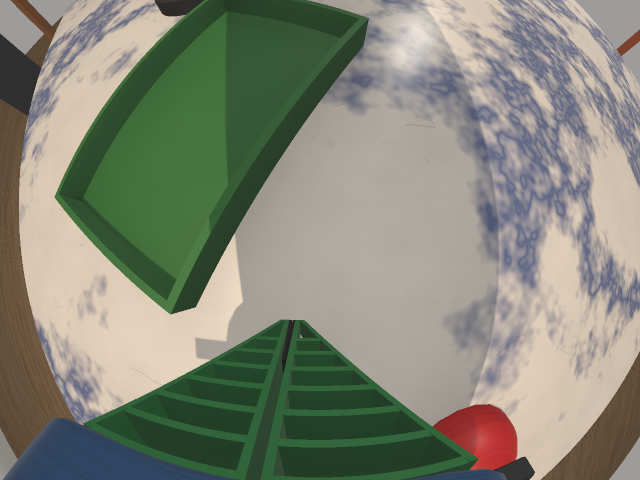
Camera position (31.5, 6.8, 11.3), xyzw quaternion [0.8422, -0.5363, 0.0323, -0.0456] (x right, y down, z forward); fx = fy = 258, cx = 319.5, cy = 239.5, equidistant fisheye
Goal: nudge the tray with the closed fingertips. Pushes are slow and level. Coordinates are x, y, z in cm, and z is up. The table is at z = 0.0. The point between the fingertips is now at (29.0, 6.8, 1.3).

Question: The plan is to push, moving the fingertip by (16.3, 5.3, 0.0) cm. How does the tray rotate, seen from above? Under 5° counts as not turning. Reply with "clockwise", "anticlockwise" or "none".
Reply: anticlockwise

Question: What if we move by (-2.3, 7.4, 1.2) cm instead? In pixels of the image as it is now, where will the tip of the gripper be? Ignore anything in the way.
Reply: (116, 290)

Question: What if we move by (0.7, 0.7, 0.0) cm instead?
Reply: (283, 302)
